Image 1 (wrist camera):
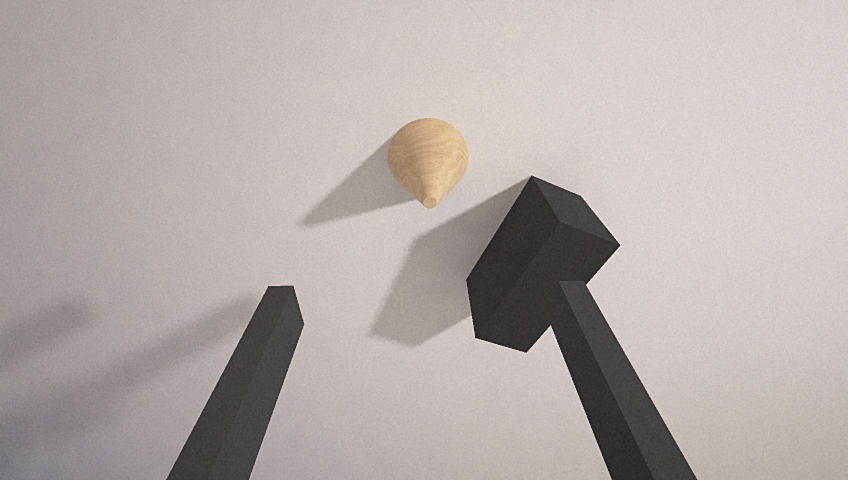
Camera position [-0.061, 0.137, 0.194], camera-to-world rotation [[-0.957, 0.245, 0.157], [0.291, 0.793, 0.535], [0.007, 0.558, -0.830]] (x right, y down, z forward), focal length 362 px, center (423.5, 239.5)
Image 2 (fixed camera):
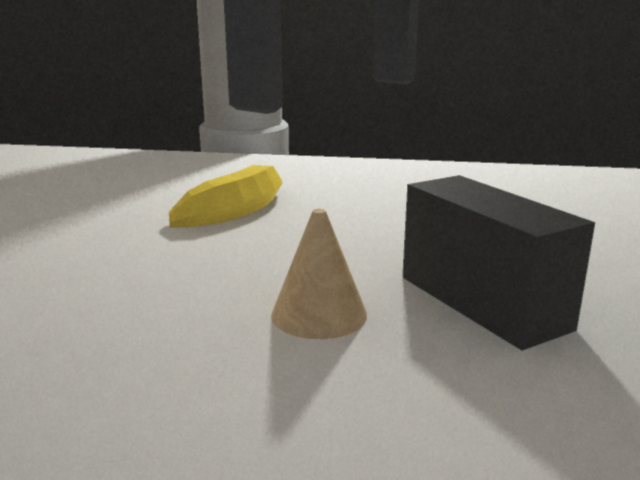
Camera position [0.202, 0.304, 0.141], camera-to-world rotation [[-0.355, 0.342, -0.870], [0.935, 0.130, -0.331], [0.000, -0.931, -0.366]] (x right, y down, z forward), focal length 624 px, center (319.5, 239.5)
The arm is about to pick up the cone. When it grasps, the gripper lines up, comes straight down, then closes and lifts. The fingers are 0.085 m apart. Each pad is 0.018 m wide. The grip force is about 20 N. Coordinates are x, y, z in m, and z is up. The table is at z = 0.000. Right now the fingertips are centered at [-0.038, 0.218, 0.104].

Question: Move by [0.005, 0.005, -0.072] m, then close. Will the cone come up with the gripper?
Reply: No.

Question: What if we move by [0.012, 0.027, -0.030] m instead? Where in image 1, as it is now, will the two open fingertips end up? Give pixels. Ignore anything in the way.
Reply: [322, 303] and [510, 300]

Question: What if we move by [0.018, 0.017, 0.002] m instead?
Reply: [277, 348] and [509, 345]
